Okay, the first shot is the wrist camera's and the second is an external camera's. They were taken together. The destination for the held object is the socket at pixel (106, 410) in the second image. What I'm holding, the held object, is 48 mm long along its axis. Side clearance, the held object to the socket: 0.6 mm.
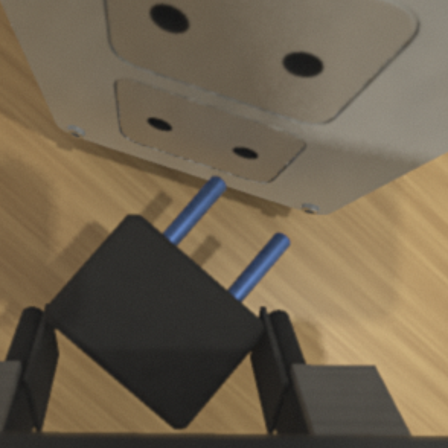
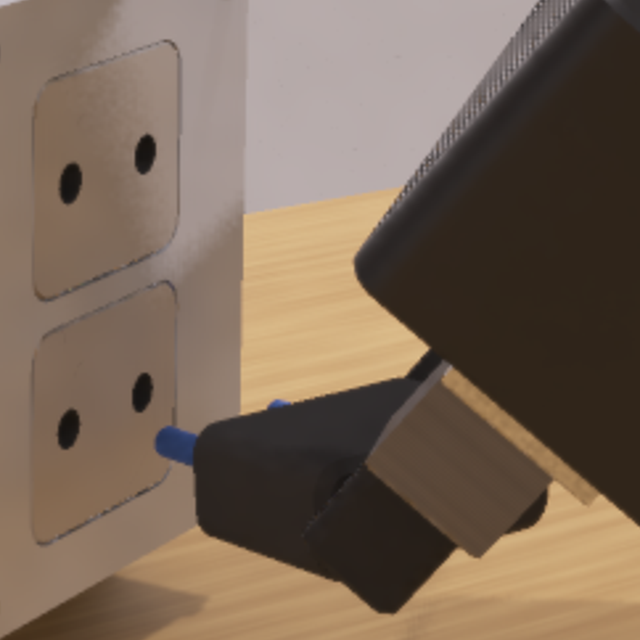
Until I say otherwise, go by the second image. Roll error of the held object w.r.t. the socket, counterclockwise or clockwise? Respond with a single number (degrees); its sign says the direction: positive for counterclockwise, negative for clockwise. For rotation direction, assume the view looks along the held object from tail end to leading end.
0.4
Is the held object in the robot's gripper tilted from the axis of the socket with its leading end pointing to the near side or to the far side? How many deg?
23.8 degrees to the far side
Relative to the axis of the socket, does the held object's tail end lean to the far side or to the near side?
Near side
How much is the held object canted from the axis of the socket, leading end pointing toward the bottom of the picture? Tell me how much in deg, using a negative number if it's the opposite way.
-3.8
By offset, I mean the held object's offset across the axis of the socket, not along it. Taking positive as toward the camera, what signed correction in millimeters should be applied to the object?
+16 mm
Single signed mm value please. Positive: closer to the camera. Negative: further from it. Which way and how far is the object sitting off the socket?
-16
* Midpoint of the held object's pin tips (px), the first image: (252, 209)
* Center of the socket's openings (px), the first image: (202, 138)
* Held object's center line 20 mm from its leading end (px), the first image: (194, 276)
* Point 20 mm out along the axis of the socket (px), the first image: (174, 230)
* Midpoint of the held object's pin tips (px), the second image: (220, 427)
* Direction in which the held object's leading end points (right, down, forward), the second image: [-0.56, -0.13, 0.82]
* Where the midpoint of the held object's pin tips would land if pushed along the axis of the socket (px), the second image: (163, 415)
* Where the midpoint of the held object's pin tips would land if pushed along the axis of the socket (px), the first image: (265, 169)
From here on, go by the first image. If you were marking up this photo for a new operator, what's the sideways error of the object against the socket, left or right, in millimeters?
Right, 15 mm
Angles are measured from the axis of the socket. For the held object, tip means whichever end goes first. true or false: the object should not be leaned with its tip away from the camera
true
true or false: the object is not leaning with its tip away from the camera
false
